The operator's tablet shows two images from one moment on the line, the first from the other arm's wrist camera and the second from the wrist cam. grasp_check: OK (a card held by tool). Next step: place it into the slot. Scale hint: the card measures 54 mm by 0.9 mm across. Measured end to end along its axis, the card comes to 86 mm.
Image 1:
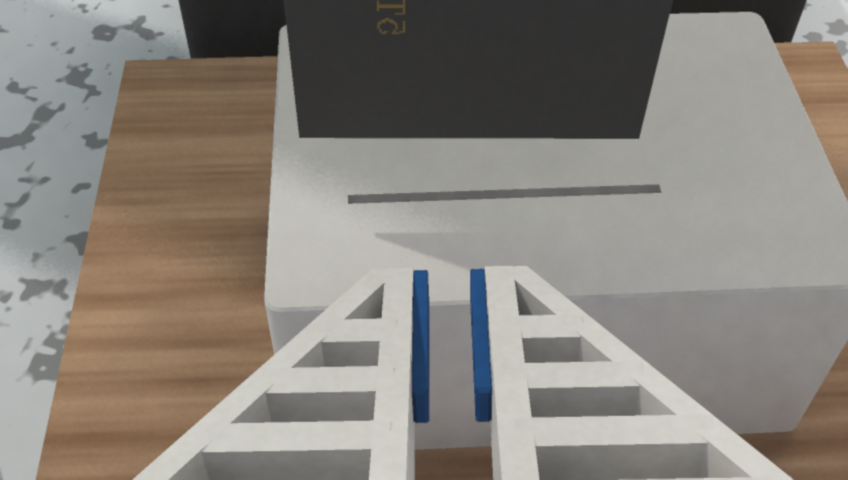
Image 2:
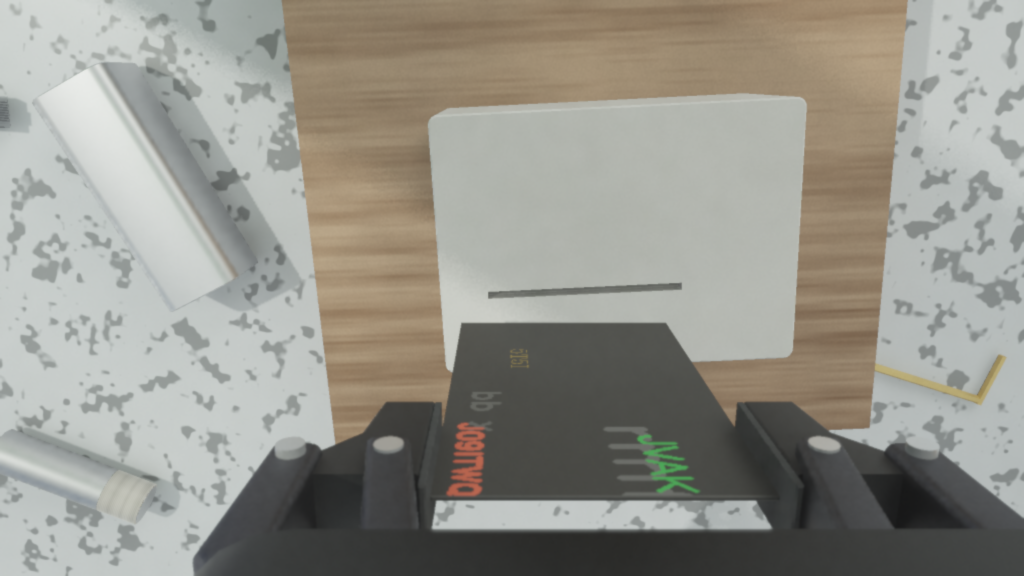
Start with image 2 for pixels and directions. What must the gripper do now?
Roll the card 3 deg anticlockwise, as seen from its tail end. Move the card 8.2 mm to the right and 1.8 mm nearer to the camera. Then push it straight in.
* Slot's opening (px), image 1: [505, 193]
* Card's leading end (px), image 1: [469, 137]
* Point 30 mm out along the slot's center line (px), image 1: [520, 58]
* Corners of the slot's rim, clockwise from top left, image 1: [349, 194], [657, 184], [660, 192], [349, 203]
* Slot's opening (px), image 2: [584, 290]
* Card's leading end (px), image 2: [563, 324]
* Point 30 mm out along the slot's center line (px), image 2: [597, 323]
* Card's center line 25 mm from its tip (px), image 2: [571, 357]
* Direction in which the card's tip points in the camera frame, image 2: [0.00, -0.27, 0.96]
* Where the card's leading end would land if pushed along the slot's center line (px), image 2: [558, 304]
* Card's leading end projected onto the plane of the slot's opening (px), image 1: [464, 211]
